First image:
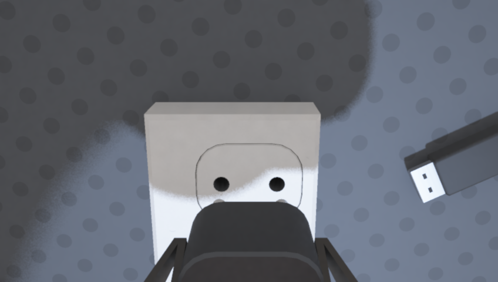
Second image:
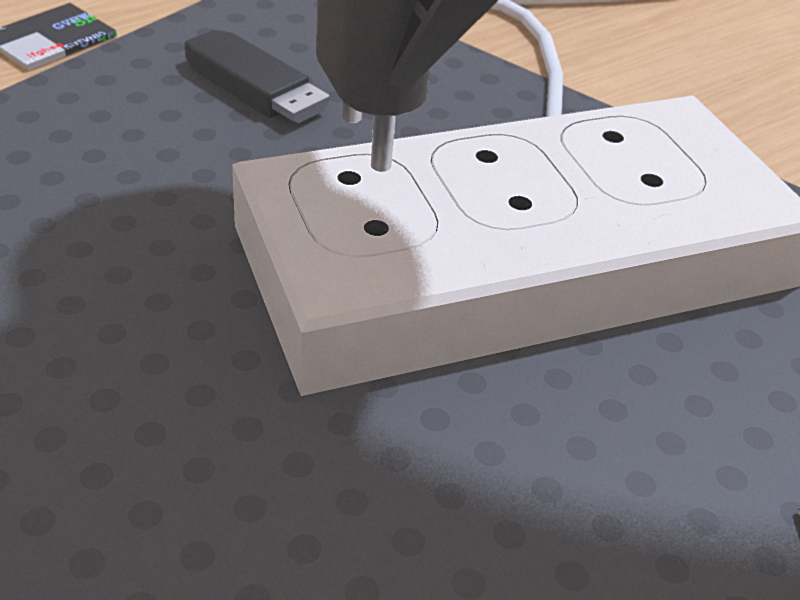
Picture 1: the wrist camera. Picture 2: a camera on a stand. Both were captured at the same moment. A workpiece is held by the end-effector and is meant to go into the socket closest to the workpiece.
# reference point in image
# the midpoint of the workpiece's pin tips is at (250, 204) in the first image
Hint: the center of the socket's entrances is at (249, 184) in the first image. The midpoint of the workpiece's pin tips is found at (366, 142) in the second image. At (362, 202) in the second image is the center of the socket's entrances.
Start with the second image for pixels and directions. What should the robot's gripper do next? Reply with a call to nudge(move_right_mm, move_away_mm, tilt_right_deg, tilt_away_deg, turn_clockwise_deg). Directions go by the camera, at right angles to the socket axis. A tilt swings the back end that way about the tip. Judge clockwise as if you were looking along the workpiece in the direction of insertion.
nudge(0.0, -0.4, 0, 0, 0)
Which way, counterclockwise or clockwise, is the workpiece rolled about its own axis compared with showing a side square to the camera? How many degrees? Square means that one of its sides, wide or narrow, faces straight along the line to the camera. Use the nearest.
21° counterclockwise
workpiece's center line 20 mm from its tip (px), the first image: (250, 237)
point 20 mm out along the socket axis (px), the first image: (248, 210)
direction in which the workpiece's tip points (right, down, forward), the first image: [0.00, -0.30, 0.96]
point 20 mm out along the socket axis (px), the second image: (367, 127)
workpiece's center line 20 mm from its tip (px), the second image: (371, 59)
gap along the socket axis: 15.8 mm
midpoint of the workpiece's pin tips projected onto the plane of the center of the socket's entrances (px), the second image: (362, 201)
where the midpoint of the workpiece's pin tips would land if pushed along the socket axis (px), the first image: (250, 184)
